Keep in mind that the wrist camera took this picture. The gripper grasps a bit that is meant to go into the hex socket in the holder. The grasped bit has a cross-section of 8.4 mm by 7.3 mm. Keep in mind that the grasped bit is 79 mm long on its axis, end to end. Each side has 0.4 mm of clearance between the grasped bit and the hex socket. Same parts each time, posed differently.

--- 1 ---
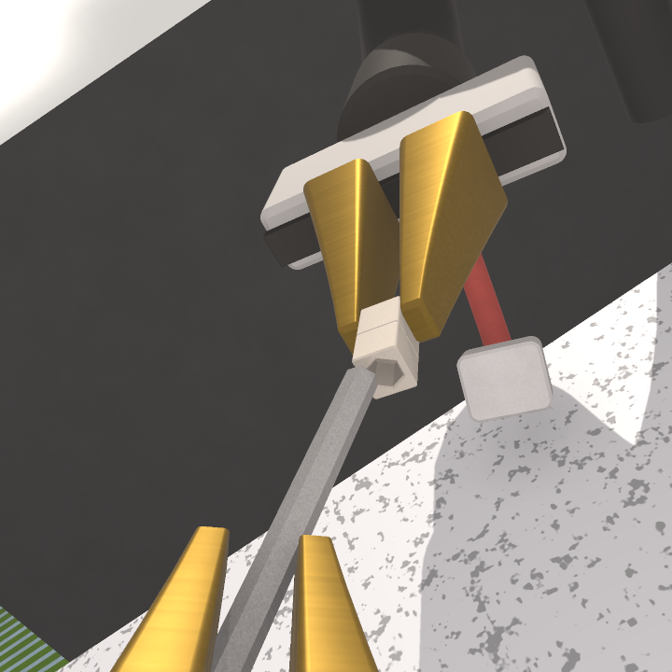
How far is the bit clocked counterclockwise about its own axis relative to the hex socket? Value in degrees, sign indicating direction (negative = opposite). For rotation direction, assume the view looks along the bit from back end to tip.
-21

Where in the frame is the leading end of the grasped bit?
[363, 376]

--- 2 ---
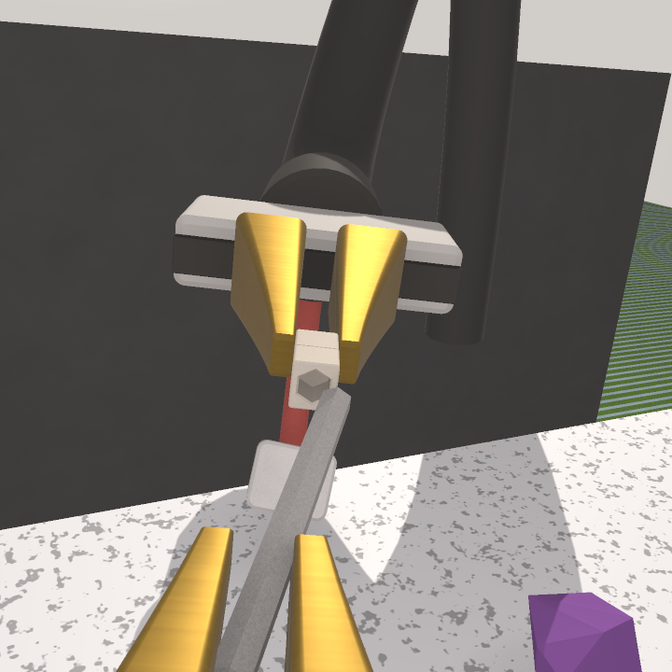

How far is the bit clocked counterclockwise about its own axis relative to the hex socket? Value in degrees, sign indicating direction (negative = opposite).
0

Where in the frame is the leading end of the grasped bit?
[336, 398]

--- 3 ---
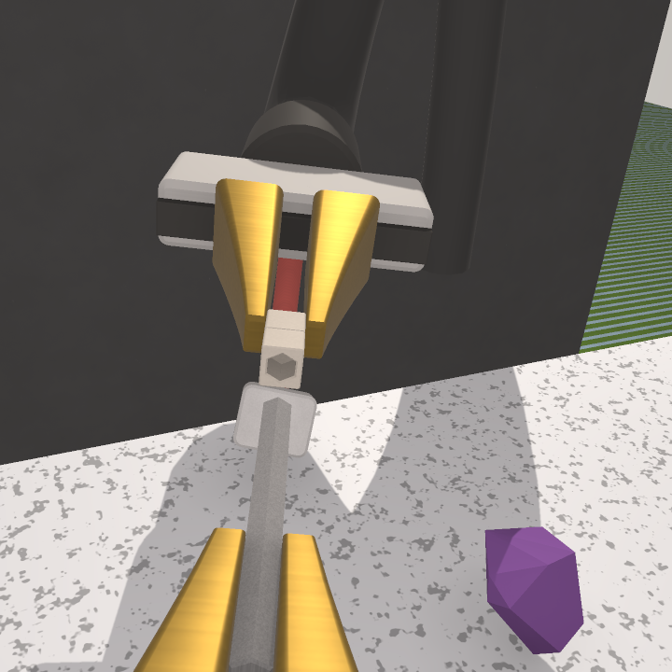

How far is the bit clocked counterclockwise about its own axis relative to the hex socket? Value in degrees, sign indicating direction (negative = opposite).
0

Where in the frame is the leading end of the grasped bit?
[277, 409]

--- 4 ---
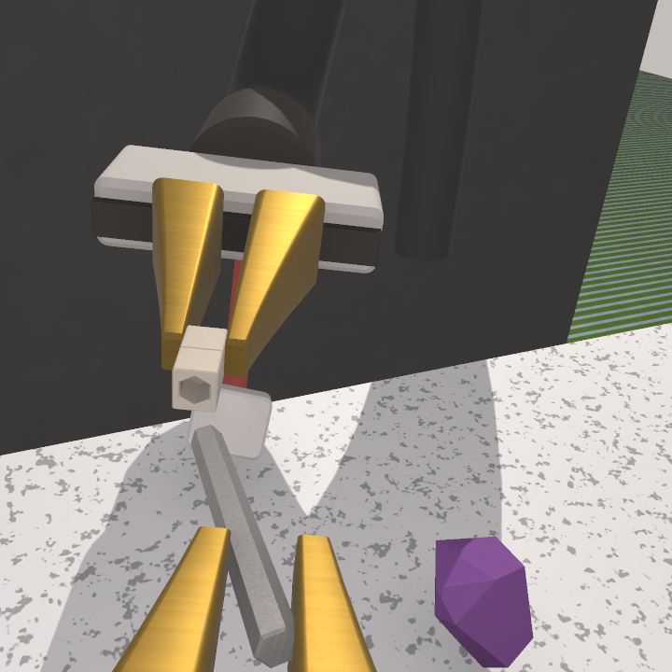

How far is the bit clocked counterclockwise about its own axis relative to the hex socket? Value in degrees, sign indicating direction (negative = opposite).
-14

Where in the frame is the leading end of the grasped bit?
[206, 437]

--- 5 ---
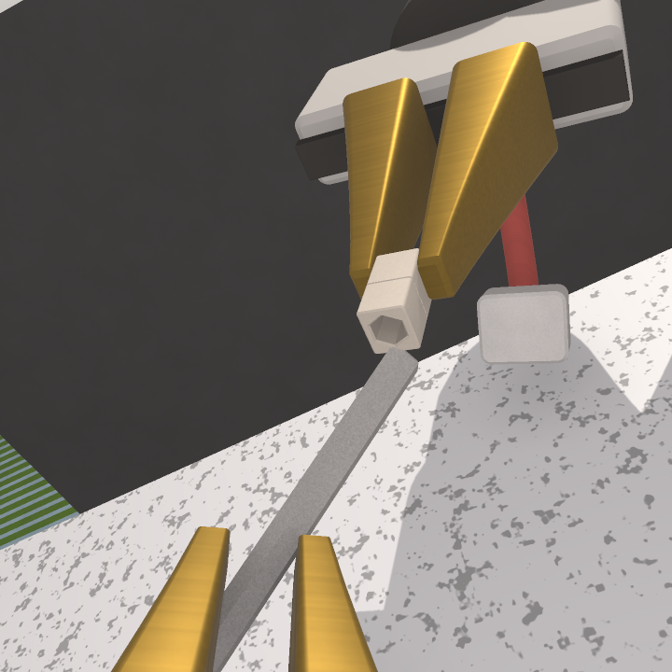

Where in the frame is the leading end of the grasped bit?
[405, 357]

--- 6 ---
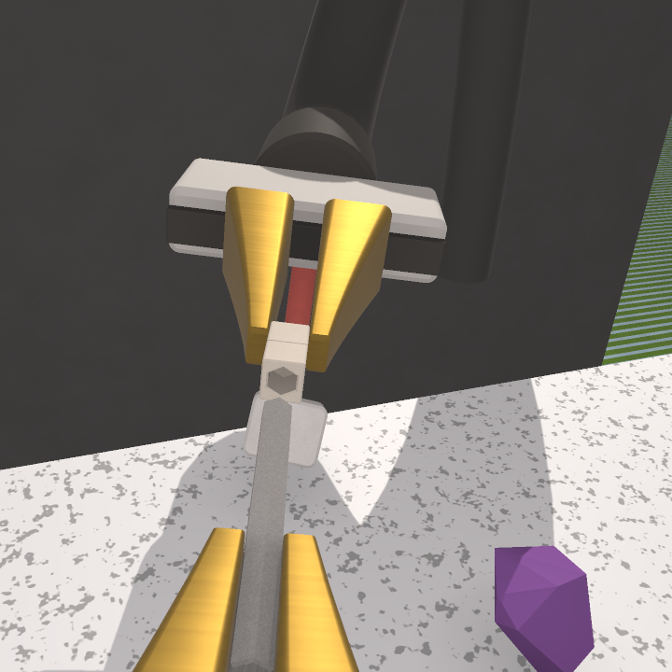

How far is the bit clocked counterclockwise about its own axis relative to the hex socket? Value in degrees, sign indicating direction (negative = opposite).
-5

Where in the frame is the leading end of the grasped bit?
[277, 409]

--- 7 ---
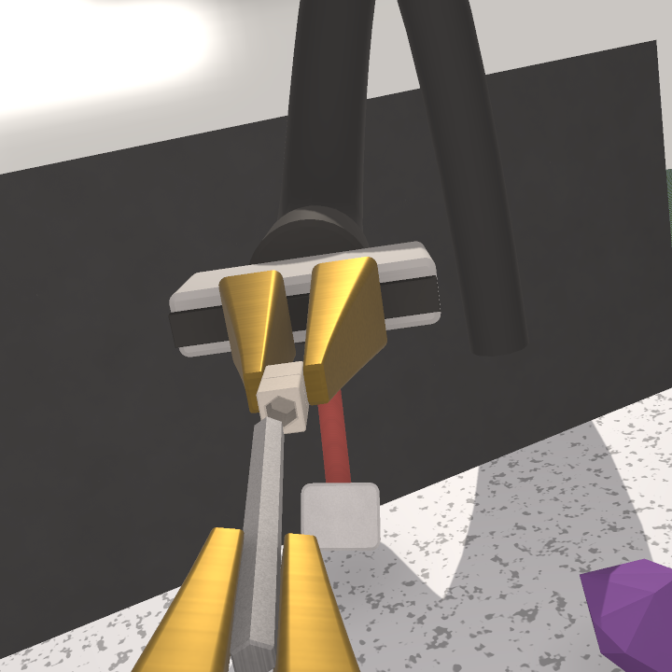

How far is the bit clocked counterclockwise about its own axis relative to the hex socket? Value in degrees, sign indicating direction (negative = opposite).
-1

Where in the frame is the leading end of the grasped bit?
[269, 429]

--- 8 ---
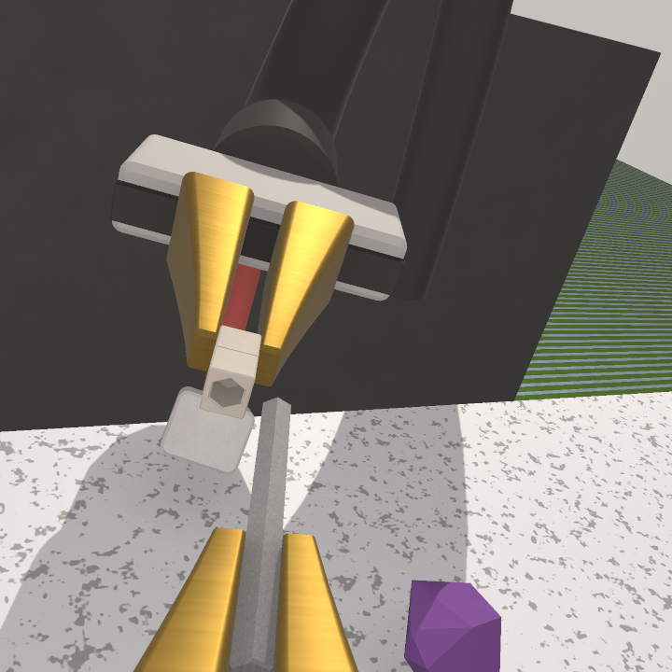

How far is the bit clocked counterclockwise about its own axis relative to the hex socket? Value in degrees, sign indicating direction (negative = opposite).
10

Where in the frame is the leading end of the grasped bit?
[276, 409]
